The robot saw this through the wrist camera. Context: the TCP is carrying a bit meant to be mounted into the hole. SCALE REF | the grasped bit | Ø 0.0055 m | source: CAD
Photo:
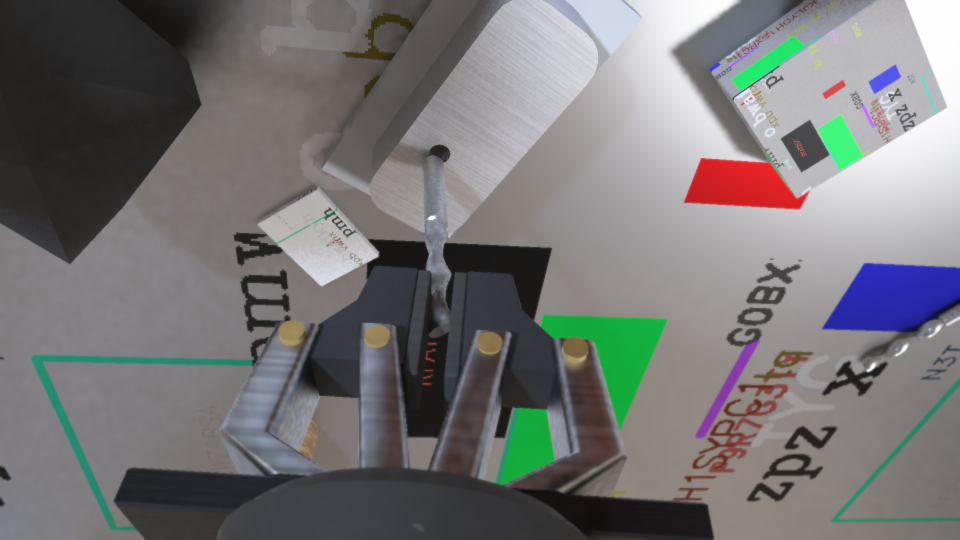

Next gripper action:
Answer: Move the bit 1.8 mm to the right and 2.1 mm toward the viewer. Then push it straight in.

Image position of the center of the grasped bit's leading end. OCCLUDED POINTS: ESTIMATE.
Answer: (433, 163)

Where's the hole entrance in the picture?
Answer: (439, 154)

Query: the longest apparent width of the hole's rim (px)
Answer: 22

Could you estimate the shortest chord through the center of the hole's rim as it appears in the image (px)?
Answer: 19

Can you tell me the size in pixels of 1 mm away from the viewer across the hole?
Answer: 3.3

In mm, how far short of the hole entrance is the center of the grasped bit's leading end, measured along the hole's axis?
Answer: 1.2 mm

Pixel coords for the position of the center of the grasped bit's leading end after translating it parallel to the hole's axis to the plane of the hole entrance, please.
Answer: (432, 161)
